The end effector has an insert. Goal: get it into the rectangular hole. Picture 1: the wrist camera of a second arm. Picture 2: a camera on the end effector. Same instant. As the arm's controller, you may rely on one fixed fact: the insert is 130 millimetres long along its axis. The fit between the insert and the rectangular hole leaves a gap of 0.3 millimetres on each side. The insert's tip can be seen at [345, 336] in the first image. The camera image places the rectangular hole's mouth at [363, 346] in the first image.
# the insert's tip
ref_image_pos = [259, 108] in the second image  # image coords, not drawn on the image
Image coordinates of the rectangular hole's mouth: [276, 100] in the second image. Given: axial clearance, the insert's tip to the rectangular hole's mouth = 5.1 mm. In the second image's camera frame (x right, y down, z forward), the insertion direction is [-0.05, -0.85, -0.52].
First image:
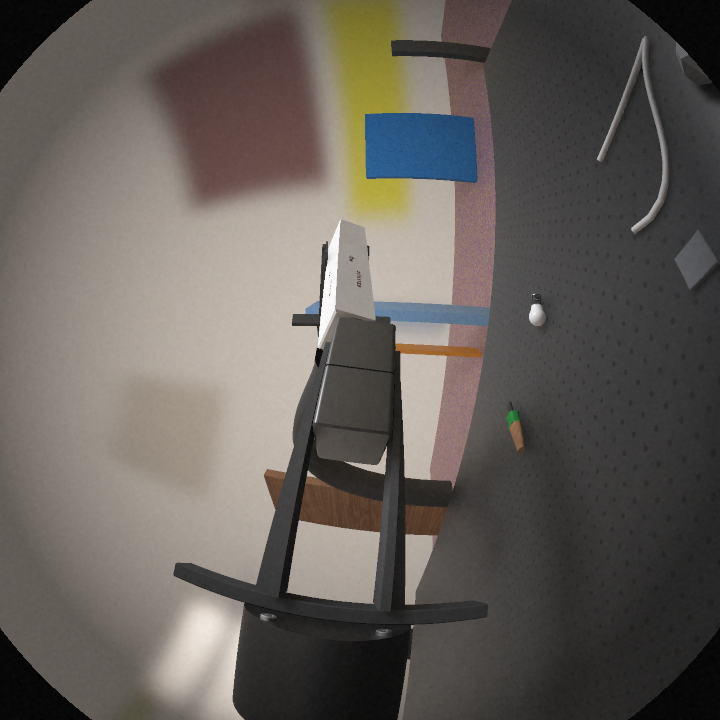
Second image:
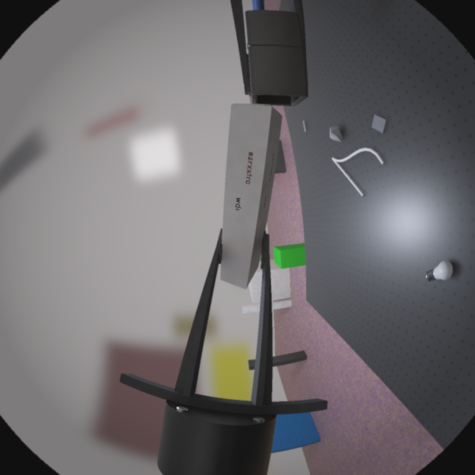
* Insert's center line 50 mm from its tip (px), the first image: [345, 285]
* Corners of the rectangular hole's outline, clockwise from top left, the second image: [257, 95], [301, 97], [291, 105], [257, 104]
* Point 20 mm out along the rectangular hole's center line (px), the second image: [277, 131]
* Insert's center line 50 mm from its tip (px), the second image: [251, 183]
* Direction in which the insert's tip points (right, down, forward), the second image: [0.08, -0.85, -0.51]
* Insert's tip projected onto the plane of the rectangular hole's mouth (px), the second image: [259, 101]
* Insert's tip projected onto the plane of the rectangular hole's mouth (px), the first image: [343, 342]

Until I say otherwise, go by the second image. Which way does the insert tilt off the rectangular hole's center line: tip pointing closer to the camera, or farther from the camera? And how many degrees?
Farther, 1°

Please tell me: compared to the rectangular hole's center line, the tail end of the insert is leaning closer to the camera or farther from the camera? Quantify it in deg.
Closer, 1°

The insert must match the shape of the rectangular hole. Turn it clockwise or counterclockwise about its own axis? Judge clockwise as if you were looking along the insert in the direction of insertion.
Clockwise

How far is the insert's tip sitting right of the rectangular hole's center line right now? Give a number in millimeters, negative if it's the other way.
-10.7

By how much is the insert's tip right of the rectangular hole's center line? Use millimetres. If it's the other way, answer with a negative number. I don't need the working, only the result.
-10.7

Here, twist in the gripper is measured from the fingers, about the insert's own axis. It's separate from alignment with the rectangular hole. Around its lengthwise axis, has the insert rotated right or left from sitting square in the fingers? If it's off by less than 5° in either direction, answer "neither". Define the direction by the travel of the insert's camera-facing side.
Left

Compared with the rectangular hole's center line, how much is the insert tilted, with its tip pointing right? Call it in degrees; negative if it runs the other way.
+8

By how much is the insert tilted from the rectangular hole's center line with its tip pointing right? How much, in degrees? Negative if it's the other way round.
+8

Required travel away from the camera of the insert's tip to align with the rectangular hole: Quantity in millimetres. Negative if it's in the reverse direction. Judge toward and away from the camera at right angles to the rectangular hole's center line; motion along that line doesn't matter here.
0.0

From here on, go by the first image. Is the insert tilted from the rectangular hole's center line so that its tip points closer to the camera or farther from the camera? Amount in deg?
Closer, 1°
